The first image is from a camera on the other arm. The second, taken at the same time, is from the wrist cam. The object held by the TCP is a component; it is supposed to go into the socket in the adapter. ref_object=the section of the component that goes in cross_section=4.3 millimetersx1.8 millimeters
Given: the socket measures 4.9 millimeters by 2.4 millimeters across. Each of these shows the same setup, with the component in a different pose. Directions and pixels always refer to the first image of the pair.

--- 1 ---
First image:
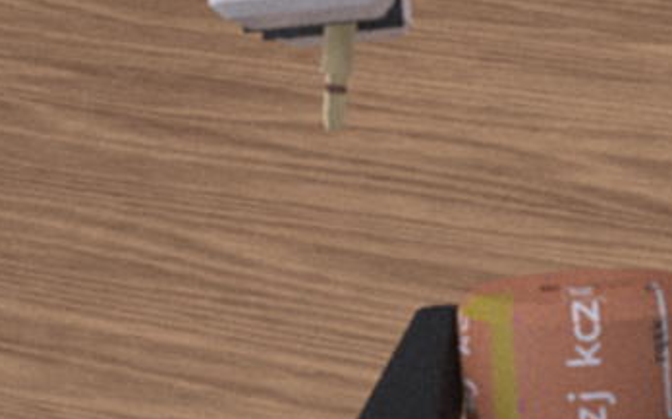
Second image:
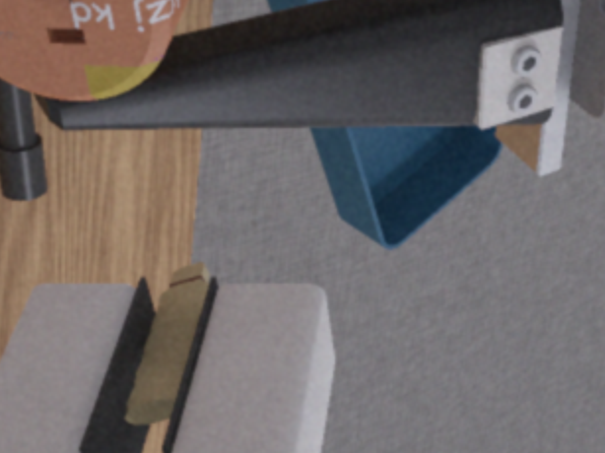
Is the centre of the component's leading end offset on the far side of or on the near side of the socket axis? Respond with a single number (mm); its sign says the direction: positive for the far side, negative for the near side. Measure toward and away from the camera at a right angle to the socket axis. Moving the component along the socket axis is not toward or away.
-16.7
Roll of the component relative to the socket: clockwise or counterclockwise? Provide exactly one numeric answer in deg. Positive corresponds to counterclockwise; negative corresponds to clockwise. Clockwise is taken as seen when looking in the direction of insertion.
17.3
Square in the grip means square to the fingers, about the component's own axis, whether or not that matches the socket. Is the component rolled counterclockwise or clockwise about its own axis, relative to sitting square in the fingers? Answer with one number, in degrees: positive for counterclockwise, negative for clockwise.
15.4
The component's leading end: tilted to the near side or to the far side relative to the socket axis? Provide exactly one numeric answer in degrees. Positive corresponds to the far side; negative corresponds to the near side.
6.2
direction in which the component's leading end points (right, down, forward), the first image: [-0.10, 0.99, 0.12]

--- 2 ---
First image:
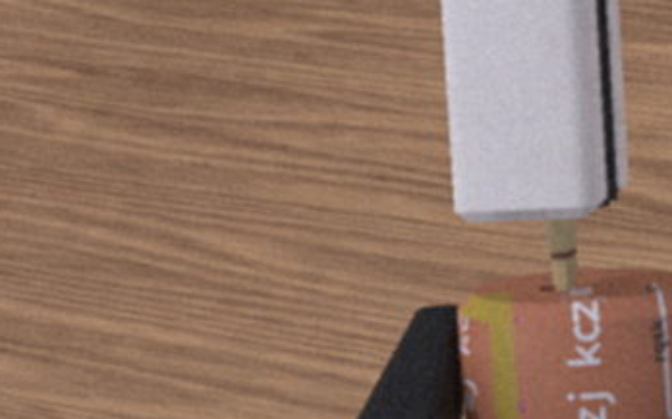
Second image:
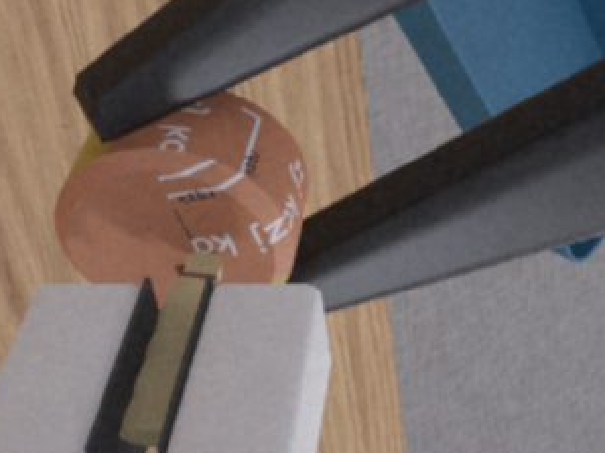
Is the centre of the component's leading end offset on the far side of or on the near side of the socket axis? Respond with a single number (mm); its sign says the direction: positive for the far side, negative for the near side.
-2.6
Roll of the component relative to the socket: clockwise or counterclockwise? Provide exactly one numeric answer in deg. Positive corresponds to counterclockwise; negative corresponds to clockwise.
-20.8
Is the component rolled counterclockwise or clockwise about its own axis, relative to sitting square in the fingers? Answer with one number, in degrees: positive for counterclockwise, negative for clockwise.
-9.0
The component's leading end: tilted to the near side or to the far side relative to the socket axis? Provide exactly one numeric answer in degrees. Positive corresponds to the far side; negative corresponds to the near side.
0.0
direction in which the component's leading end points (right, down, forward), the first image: [0.07, 1.00, 0.03]

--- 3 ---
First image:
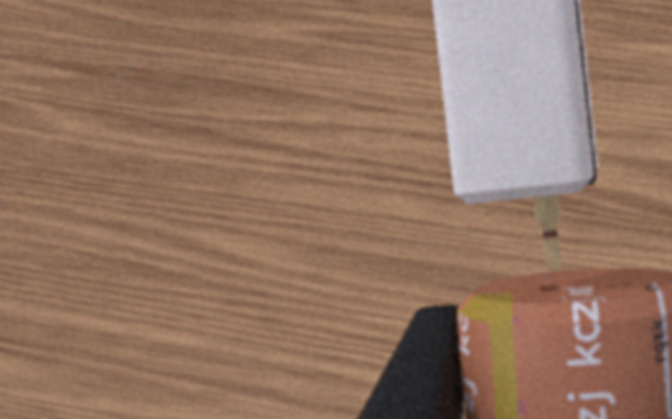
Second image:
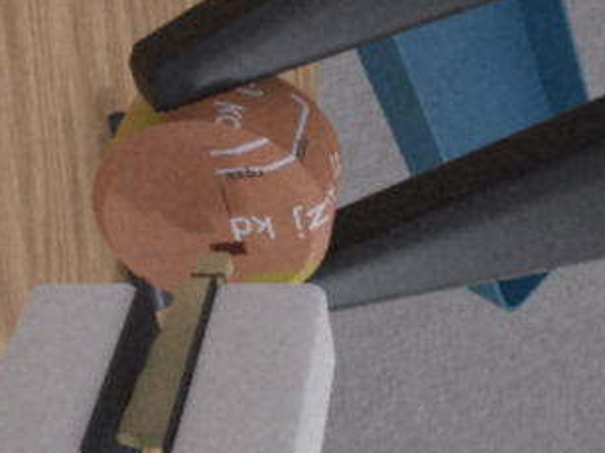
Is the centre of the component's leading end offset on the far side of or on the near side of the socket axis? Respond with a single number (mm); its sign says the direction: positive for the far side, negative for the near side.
0.6
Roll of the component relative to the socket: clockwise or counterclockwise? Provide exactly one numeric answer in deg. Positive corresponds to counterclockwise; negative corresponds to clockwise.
-0.6
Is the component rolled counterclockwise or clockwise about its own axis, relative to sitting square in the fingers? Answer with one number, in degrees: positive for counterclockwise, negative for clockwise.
4.5
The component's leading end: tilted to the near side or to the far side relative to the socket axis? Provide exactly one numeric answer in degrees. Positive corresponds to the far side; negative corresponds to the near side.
-5.4
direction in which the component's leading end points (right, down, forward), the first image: [0.13, 0.99, -0.07]

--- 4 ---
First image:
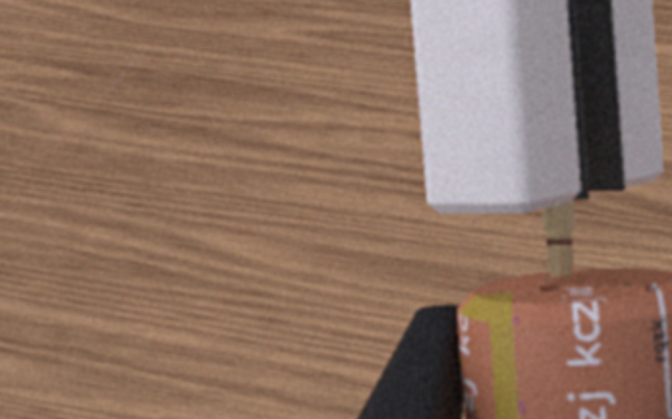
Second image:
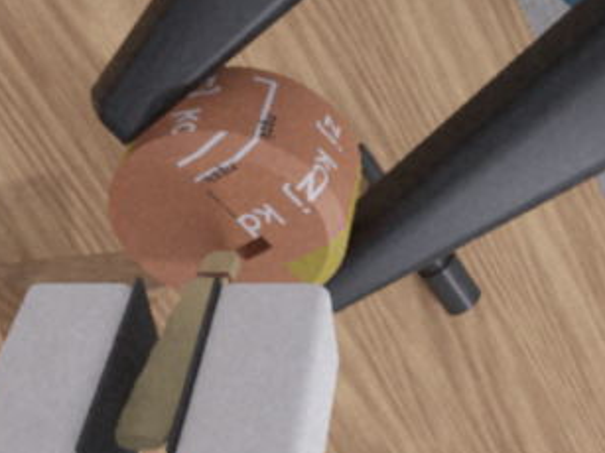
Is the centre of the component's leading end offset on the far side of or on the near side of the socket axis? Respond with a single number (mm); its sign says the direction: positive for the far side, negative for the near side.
3.1
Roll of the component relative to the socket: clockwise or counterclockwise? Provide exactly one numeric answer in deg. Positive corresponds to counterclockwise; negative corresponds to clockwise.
-24.2
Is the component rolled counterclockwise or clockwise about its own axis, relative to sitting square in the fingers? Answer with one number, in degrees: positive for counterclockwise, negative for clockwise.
9.0
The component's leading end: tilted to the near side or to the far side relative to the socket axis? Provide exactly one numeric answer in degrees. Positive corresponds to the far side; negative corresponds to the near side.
-7.9
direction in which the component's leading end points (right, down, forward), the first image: [0.04, 0.99, -0.11]

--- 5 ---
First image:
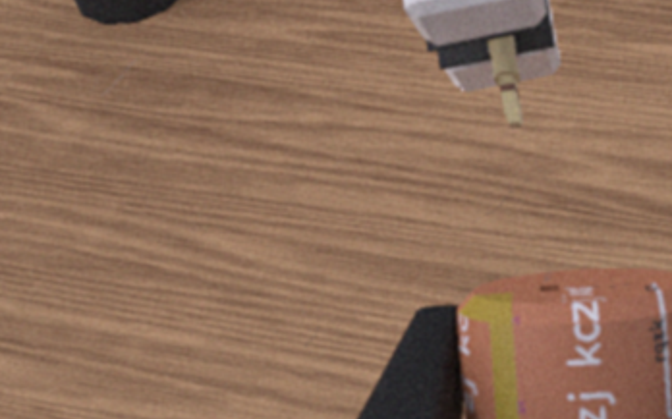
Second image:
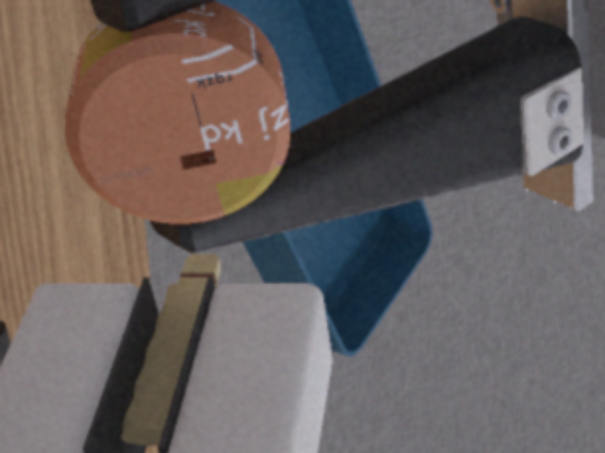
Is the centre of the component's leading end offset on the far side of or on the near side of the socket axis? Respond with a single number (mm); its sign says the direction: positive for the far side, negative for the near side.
0.0
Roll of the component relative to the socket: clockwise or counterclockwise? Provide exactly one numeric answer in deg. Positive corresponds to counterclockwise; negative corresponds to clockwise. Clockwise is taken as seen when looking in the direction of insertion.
-4.2
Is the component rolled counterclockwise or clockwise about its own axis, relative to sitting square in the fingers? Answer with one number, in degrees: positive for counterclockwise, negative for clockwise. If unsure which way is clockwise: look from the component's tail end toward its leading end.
0.0
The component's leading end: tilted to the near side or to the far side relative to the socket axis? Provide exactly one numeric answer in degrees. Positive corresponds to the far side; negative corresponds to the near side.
-14.2
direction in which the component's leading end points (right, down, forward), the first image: [0.16, 0.96, -0.22]
